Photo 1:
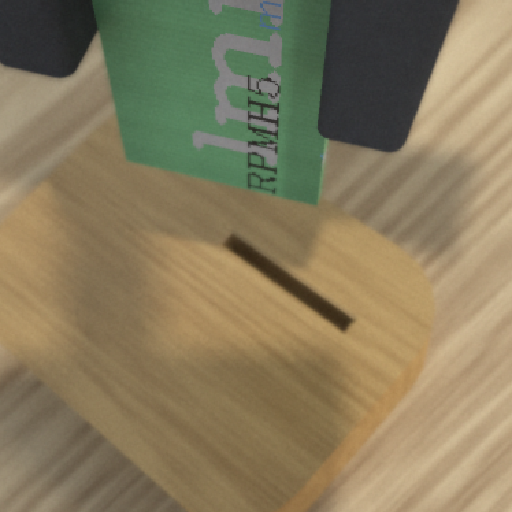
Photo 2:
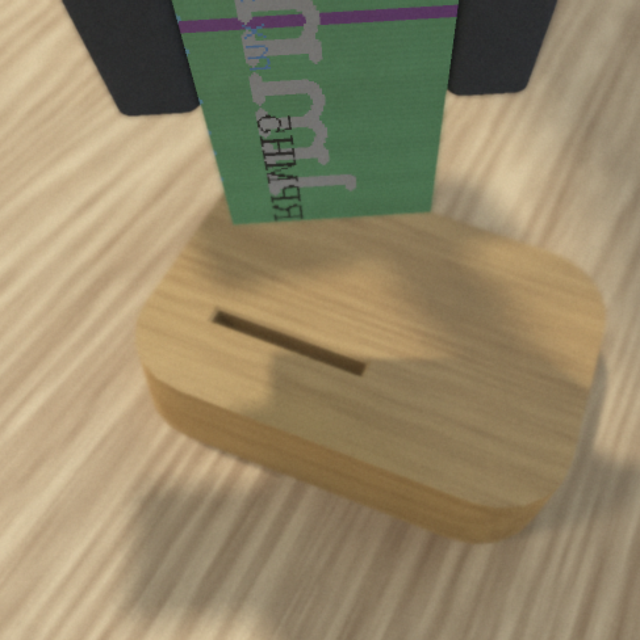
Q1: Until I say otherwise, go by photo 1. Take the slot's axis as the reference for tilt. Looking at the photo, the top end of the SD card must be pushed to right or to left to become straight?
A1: left
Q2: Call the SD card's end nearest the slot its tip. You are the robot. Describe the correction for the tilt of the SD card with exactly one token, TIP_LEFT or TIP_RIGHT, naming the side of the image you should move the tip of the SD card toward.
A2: TIP_RIGHT
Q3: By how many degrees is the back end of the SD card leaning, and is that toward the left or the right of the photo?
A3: 9.0°, toward the right.
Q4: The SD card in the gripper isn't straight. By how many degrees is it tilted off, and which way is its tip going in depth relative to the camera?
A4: 3.5°, tip toward the camera
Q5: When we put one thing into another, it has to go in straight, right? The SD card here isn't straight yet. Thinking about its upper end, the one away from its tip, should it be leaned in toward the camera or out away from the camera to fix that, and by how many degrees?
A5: In toward the camera, 3.5 degrees.
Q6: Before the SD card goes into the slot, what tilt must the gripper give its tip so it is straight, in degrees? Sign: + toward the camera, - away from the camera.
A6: -3.5°
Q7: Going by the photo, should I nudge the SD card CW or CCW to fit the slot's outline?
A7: Nudge it 25.1° CW.
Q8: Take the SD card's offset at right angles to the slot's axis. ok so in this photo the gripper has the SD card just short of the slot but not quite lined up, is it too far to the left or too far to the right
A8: too far to the left
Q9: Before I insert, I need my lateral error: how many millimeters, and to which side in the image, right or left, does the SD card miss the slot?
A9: 4.9 mm, left
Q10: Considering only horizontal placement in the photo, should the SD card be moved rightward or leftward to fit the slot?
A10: It should be moved rightward.
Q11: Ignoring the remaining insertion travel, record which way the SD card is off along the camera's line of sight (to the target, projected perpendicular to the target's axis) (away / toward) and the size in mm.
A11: Away, 1.6 mm
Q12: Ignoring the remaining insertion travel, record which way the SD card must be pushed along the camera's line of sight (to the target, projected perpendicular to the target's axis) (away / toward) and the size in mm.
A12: Toward, 1.6 mm
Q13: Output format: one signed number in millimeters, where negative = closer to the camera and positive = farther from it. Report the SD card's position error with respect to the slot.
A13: 1.6
